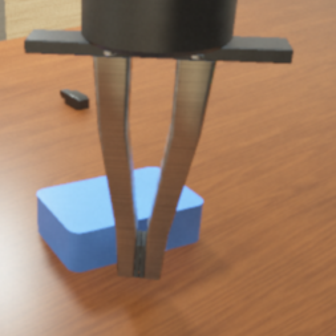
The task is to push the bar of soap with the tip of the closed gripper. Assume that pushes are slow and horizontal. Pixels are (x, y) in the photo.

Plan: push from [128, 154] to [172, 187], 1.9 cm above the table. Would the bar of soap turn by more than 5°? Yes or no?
Yes
